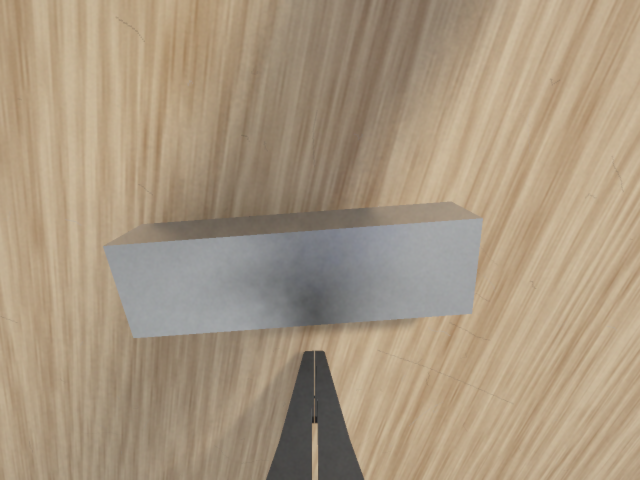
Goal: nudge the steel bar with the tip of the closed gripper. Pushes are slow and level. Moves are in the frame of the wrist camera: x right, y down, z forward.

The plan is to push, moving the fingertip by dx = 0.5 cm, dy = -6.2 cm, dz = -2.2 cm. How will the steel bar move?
It slides, and turns counterclockwise by about 30° (seen from above).
